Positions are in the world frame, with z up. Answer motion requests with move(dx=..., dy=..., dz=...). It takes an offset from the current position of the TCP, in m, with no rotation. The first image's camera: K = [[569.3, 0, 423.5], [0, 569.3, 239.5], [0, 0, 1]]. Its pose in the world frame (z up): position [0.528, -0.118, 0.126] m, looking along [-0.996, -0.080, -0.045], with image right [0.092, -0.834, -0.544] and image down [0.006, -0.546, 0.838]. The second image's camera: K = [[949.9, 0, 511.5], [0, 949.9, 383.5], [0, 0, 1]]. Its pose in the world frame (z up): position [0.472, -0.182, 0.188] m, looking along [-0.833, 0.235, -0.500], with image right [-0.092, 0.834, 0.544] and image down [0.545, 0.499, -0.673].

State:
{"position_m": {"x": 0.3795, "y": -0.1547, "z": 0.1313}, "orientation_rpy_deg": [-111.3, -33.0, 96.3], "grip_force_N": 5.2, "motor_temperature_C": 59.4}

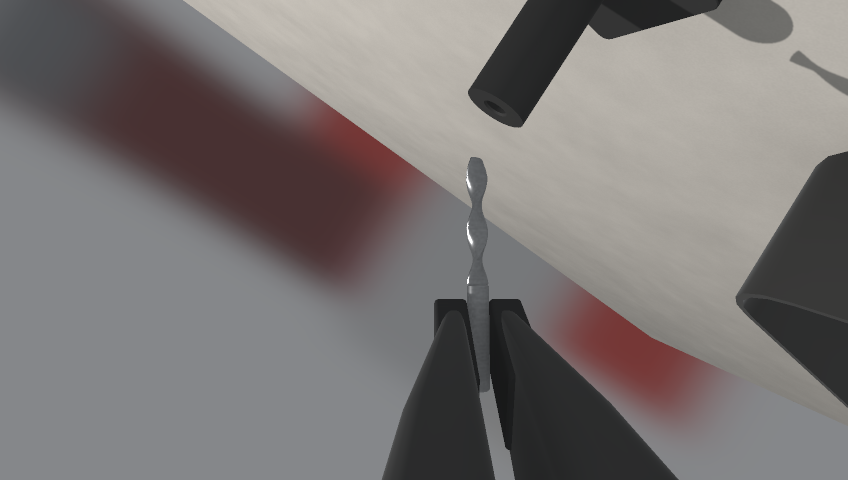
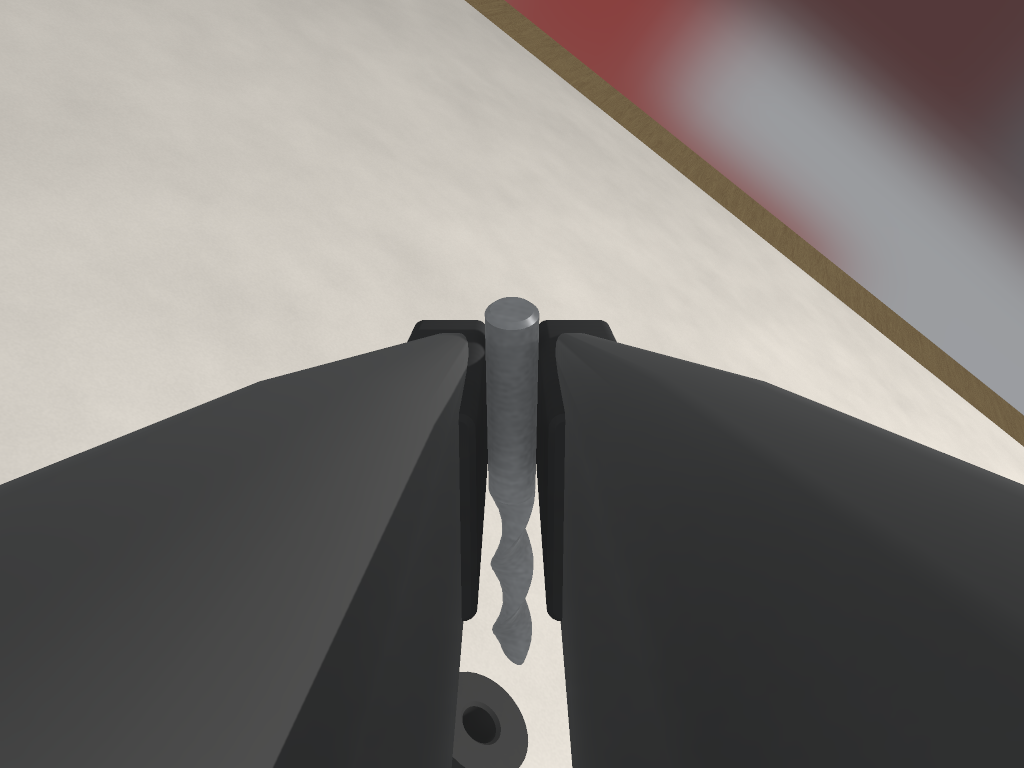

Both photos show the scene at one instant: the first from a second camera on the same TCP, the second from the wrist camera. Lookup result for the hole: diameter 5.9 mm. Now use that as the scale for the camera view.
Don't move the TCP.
move(dx=0.0000, dy=0.0000, dz=0.0000)
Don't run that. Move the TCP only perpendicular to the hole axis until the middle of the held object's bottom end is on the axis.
move(dx=0.0031, dy=0.0034, dz=0.0000)
